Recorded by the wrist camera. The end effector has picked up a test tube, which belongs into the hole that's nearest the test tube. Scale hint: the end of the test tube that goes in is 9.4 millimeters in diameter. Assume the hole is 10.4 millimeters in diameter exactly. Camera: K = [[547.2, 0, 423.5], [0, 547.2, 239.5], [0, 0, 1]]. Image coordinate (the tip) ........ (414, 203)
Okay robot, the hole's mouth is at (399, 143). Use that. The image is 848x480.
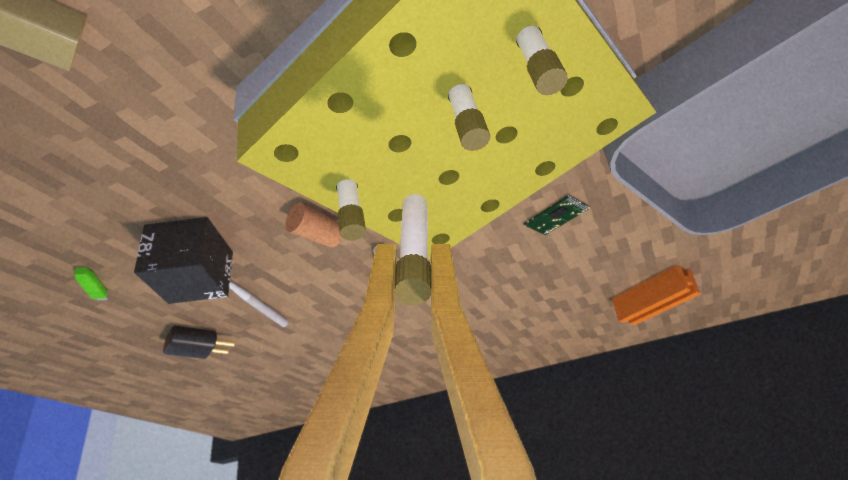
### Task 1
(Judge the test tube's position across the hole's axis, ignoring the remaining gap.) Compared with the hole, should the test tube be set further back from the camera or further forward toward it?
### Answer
Further back
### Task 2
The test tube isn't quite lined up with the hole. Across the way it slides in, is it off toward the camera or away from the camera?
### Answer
toward
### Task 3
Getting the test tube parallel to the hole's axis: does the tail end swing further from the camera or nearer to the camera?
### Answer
further
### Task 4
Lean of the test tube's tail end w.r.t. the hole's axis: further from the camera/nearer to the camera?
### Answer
nearer
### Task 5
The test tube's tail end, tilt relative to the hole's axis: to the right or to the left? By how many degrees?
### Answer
8° left
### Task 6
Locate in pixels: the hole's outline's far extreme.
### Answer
(401, 152)
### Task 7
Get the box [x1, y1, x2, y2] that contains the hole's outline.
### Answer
[388, 134, 411, 152]
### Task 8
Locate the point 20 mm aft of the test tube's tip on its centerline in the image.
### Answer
(414, 234)
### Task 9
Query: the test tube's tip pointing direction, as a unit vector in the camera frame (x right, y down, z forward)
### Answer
[0.00, -0.61, 0.79]
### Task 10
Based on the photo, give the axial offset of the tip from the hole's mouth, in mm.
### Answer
44.0
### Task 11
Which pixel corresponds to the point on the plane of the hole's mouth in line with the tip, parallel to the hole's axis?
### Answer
(397, 126)
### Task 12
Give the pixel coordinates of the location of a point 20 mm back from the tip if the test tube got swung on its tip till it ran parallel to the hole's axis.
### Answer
(424, 244)
